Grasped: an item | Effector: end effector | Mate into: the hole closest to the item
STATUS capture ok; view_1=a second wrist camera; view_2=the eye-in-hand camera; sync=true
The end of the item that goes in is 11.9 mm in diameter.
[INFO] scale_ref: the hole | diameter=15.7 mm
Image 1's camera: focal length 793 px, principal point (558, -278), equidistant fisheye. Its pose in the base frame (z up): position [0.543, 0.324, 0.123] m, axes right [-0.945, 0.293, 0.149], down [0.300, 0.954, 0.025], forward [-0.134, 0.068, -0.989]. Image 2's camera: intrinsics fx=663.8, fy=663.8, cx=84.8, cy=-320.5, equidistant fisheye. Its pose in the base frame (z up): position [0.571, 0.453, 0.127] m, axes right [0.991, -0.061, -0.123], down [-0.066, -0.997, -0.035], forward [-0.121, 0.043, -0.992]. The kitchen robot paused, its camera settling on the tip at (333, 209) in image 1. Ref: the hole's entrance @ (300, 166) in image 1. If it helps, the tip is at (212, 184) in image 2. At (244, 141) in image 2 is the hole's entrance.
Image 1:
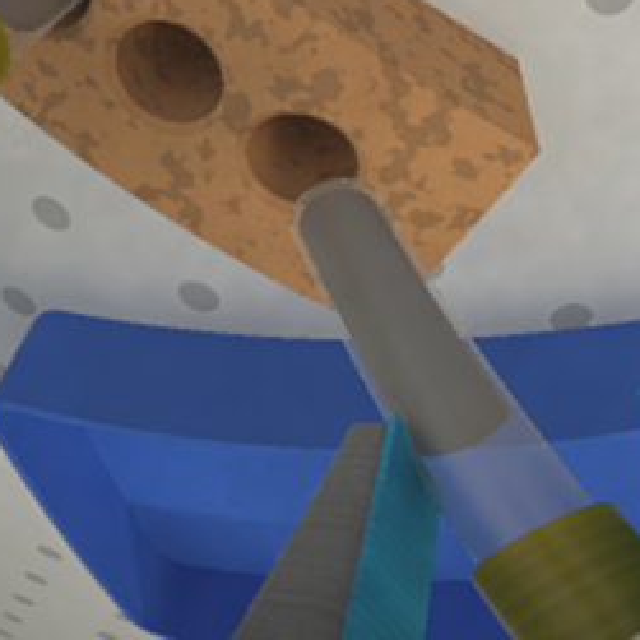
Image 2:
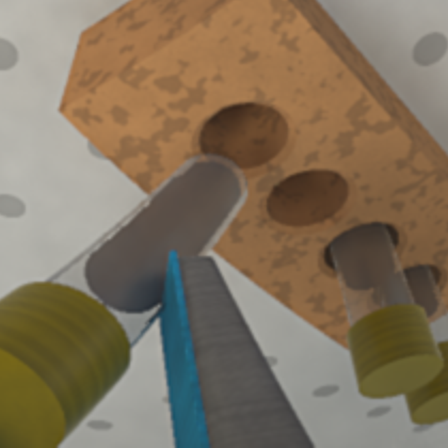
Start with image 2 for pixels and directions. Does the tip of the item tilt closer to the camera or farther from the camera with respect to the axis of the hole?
farther
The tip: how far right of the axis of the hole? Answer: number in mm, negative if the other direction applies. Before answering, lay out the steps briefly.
Tip at (212, 184), hole at (244, 141)
Gap along the axis ≈ 11.9 mm
Pushed straight in, it lands at (209, 142)
Its miss has a component of 34.8 px left
Scale that way ≈ 5.88 px/mm
Offset = 34.8 / 5.88 = 5.9 mm
Answer: -5.9
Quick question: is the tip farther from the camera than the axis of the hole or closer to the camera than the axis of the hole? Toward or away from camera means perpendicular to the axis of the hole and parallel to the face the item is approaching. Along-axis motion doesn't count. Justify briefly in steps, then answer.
Image 2: tip at (212, 184), hole at (244, 141)
Image 1: tip at (333, 209), hole at (300, 166)
Let g be the gap along the axis, d the offset away from image 2's camera, and s the offset to the right in image 2
s ≈ -5.9 mm
In image 2 it looks 6.4 mm out along the axis: 0.62 g + 0.78 d + 0.03 s = 6.4
In image 1 it looks 4.2 mm out along the axis: 0.57 g - 0.61 d + 0.54 s = 4.2
Solving: g = 11.9 mm, d = -1.0 mm
Answer: closer
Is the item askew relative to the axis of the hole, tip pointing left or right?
right
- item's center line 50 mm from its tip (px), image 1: (557, 561)
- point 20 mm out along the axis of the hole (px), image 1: (277, 256)
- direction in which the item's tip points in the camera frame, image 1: [-0.53, -0.22, 0.81]
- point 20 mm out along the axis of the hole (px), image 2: (255, 217)
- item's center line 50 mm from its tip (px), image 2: (51, 348)
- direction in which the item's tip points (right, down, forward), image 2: [0.45, 0.32, 0.83]
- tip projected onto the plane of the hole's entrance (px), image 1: (342, 159)
